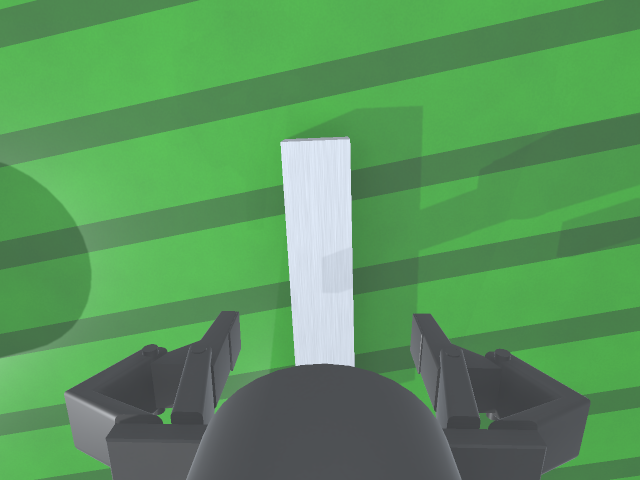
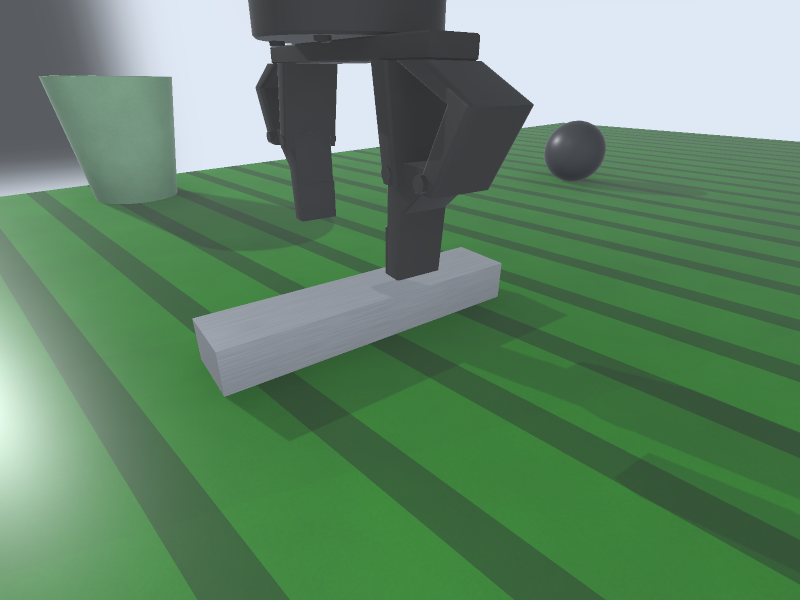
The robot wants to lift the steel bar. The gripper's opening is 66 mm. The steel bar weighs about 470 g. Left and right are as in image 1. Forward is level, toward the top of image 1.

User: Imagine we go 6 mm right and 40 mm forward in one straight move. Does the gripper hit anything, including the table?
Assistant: No
